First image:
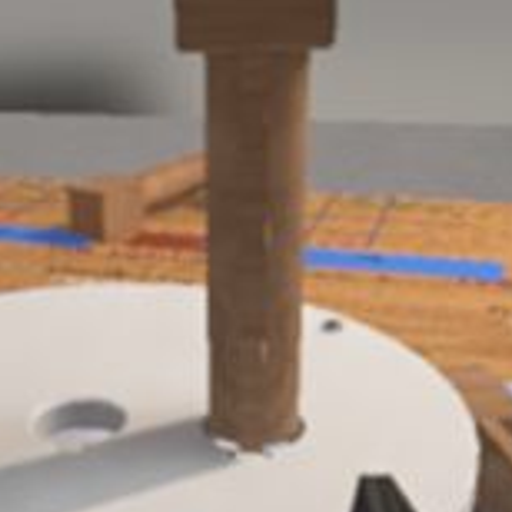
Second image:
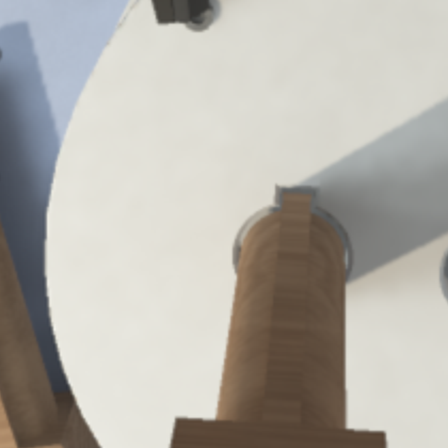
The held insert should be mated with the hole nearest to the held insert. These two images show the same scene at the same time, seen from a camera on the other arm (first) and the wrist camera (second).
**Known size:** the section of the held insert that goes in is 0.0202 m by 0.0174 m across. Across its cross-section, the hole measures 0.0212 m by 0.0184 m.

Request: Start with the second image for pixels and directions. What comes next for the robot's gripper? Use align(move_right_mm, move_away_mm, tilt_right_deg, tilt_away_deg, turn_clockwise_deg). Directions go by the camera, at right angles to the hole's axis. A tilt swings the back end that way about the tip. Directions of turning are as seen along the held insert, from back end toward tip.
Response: align(0.0, 0.0, 0, 0, 0)
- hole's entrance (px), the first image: x=253, y=425
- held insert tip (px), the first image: x=253, y=424
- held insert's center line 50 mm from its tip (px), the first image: x=255, y=168
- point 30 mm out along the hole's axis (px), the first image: x=254, y=278
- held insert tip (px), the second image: x=292, y=258
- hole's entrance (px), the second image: x=292, y=257
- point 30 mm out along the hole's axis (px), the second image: x=286, y=343
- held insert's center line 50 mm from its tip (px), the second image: x=281, y=415
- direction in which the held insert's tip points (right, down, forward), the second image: [0.03, -0.51, 0.86]
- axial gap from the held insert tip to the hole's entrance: 0 mm
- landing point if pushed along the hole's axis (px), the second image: x=292, y=257
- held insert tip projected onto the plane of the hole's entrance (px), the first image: x=253, y=425
